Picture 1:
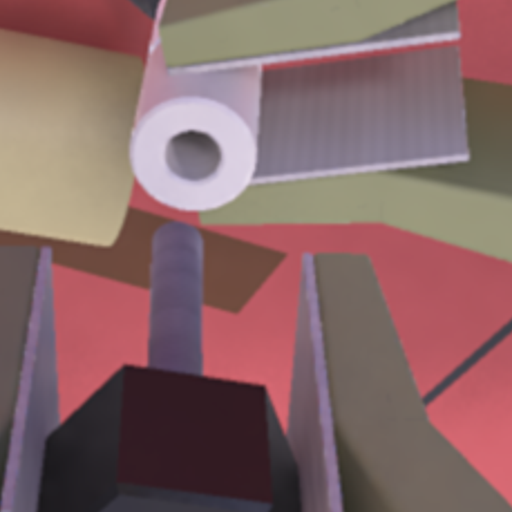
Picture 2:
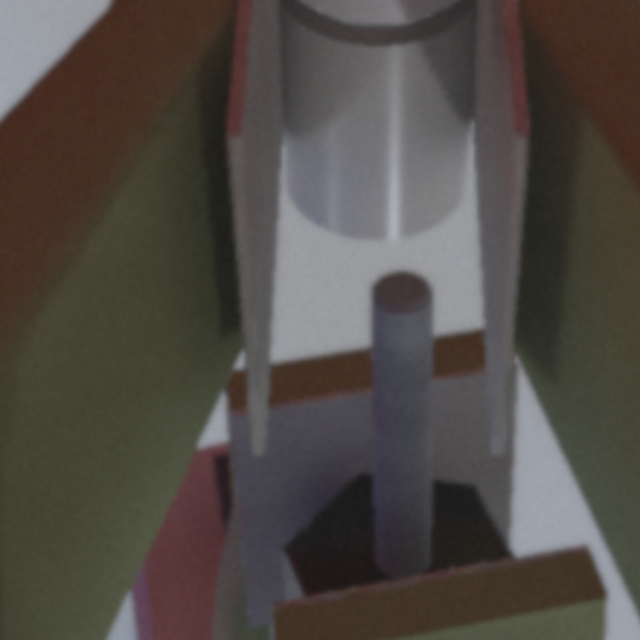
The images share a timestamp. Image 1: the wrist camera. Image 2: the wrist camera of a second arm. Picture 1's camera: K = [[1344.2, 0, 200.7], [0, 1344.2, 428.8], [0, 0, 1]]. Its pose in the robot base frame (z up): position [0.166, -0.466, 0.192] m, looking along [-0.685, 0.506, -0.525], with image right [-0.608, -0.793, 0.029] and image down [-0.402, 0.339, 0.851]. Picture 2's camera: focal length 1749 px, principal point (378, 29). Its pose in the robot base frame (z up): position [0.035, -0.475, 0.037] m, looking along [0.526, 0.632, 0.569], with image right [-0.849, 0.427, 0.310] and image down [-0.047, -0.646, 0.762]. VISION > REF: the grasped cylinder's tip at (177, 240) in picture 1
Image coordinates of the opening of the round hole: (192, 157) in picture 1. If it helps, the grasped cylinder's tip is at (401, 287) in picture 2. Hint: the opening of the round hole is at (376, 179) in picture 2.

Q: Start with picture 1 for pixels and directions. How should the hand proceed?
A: Tilt the grasped cylinder's rear end 4° left, pivoting on its leading end. Shift the grasped cylinder 2.0 mm towards the camera. Then push it straight in.
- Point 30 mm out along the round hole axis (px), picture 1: (165, 358)
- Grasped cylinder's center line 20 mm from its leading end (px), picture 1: (174, 387)
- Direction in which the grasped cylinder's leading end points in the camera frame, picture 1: [0.00, -0.65, 0.76]
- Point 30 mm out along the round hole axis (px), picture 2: (374, 476)
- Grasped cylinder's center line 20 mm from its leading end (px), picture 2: (402, 486)
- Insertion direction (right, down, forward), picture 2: [0.01, -0.78, -0.62]
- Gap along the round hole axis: 10.9 mm
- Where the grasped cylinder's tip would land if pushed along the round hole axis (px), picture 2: (404, 169)
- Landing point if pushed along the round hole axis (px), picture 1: (186, 175)

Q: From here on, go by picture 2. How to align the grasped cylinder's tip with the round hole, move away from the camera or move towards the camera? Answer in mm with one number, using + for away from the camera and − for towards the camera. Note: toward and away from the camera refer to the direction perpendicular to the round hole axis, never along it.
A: -1.0

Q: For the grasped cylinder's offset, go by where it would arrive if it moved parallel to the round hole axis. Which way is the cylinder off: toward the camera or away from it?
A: Away from the camera, 1.0 mm.
